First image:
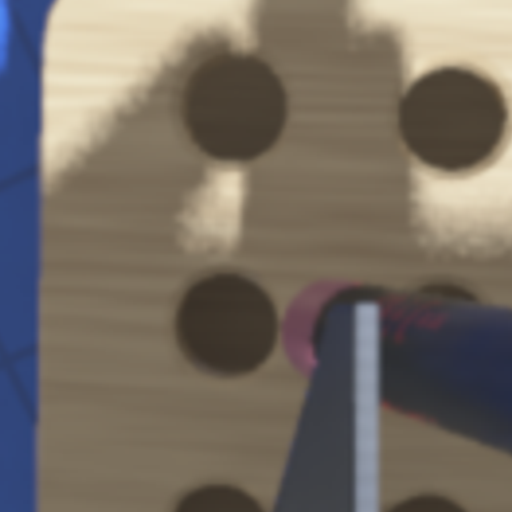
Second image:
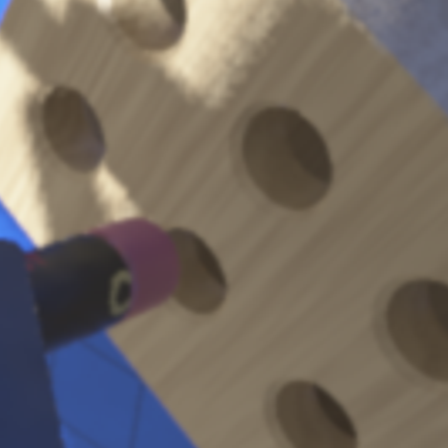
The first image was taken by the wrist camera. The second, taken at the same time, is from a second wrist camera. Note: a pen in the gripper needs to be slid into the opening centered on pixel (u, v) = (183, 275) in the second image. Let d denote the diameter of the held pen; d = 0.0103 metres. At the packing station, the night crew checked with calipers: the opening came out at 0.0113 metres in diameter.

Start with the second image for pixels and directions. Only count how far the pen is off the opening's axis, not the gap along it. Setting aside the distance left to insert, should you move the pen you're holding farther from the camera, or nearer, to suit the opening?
Farther
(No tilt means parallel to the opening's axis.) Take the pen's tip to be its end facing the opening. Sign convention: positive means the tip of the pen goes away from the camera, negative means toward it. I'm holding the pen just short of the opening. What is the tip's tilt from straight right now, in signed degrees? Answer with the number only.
20
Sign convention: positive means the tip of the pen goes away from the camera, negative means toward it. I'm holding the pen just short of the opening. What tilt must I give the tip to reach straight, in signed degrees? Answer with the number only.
-20
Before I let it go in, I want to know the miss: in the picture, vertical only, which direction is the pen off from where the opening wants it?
Up
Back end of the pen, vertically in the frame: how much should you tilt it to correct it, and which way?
4°, down
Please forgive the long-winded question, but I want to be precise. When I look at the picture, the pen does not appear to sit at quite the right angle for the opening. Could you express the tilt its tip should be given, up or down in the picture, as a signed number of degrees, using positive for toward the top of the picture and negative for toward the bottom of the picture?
+4°
